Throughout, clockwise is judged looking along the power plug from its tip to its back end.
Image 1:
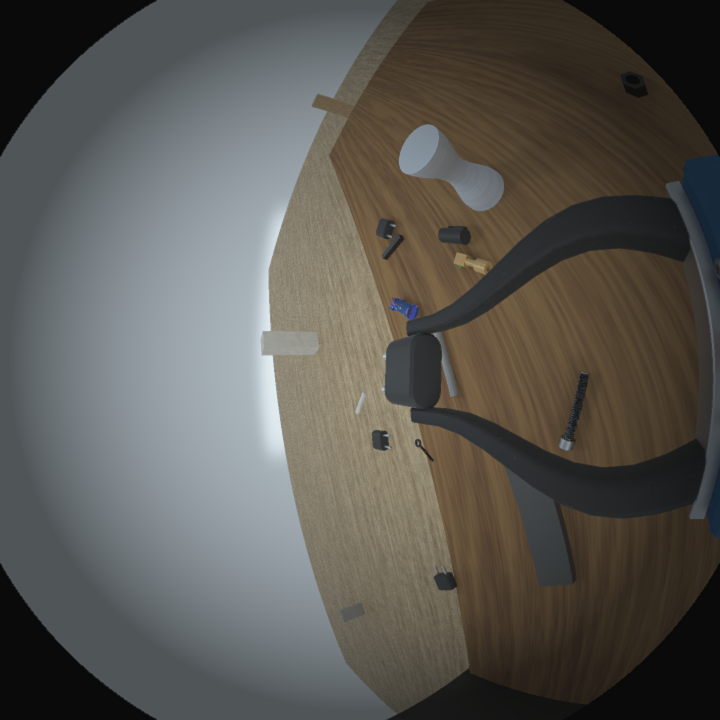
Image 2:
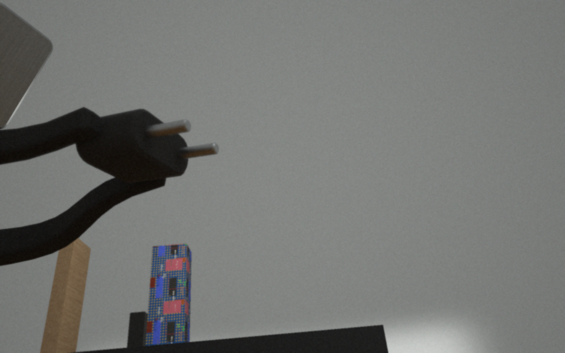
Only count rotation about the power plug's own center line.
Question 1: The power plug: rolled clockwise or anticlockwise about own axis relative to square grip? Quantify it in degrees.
anticlockwise, 5.4°
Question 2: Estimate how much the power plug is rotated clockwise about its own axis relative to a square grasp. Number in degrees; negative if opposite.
-5.4
